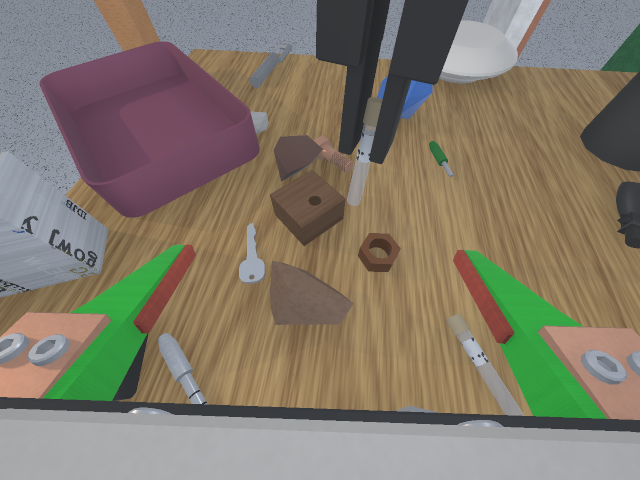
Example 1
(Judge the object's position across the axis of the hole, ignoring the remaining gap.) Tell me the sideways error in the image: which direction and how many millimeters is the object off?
Right, 26.2 mm
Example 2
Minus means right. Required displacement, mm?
26.2 mm
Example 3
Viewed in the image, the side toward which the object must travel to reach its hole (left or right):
Left
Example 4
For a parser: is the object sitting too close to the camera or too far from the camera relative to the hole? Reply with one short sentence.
It is too close to the camera.
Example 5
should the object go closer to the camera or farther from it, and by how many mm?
farther from the camera, 19.7 mm
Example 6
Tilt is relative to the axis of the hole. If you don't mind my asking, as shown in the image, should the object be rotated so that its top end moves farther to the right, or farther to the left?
Its top end should move 6° farther to the left.
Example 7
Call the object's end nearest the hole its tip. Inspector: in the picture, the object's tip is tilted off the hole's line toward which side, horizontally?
Left
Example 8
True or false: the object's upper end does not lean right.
false
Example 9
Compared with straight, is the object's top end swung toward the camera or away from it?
The top end is swung away from the camera.
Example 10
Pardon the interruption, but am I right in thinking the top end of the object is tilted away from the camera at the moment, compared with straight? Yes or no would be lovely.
Yes
